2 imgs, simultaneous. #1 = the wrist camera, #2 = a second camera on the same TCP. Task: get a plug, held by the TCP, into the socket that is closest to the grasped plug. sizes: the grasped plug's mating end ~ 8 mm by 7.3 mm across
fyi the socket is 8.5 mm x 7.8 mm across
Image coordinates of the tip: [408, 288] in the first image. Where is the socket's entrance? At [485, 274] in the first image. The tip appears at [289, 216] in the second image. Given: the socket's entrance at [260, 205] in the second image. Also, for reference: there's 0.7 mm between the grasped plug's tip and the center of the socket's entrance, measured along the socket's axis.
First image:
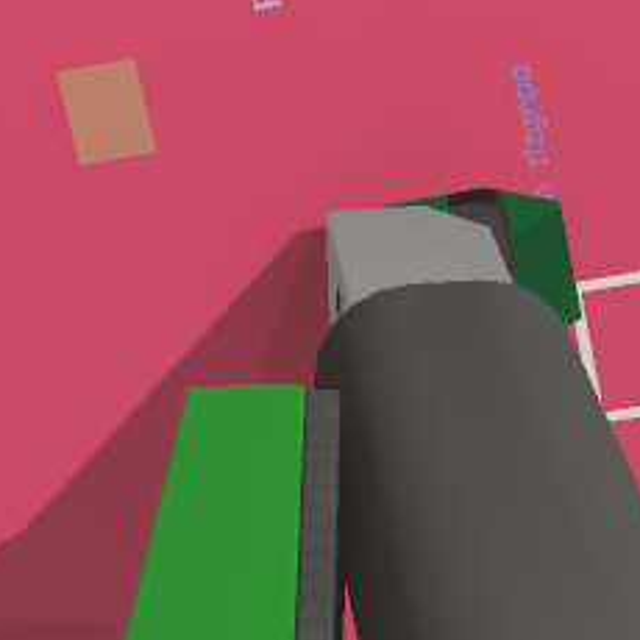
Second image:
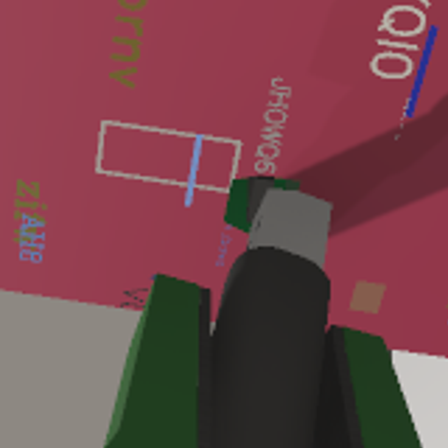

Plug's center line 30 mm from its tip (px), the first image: [512, 608]
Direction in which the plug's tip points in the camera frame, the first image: [-0.07, -0.26, 0.96]
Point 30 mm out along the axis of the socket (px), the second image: [258, 393]
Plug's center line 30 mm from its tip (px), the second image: [254, 413]
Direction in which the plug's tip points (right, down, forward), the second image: [0.21, -0.56, 0.81]
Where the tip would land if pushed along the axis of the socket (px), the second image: [289, 212]
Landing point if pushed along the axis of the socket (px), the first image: [408, 281]
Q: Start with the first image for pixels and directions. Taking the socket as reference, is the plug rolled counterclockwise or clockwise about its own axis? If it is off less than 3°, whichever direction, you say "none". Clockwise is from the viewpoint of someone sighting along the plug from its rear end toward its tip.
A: Clockwise
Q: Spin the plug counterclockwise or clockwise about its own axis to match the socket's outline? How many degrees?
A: Counterclockwise, 9.8°
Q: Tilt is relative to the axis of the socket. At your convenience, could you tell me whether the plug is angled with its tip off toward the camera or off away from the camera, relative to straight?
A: Away
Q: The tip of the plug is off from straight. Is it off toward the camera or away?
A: away
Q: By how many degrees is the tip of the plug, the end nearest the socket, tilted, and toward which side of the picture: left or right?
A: 6.3° to the left
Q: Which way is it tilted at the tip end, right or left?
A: left
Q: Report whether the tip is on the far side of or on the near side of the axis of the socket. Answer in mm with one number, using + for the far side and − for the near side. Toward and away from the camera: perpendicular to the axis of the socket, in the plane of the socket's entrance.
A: 0
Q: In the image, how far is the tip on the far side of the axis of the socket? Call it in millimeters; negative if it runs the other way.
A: 0
